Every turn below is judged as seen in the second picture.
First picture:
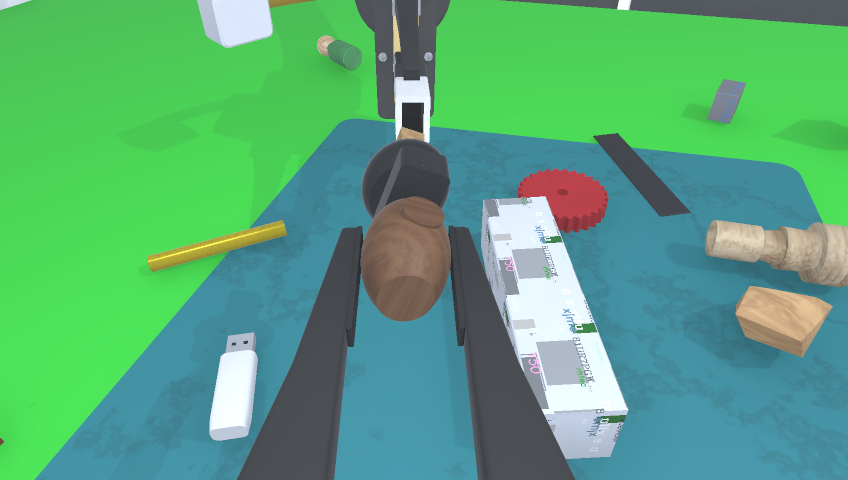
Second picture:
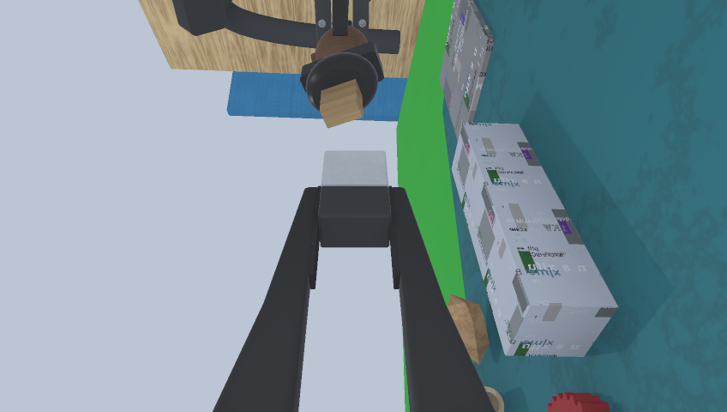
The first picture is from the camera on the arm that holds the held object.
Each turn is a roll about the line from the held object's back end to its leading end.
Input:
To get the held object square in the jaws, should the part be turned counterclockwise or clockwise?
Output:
clockwise
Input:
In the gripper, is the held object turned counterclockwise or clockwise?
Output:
counterclockwise
